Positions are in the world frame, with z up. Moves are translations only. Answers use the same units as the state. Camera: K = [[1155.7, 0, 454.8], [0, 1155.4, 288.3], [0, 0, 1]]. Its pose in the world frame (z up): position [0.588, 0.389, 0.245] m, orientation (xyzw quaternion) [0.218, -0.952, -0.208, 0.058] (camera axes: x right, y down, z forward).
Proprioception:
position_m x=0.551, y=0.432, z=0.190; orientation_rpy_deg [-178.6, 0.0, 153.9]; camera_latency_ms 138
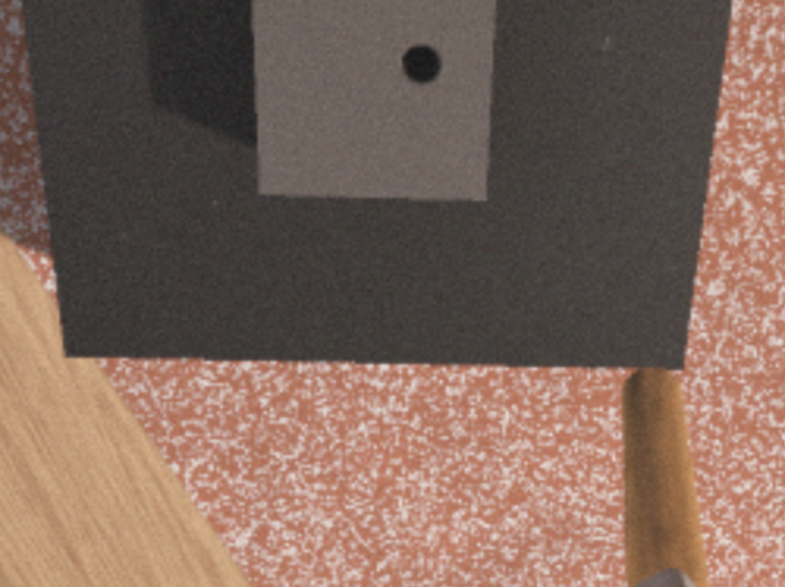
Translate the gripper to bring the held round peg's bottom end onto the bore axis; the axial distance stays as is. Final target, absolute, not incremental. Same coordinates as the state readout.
x=0.578, y=0.432, z=0.190

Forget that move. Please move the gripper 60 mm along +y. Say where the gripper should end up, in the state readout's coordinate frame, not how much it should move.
x=0.551, y=0.492, z=0.190
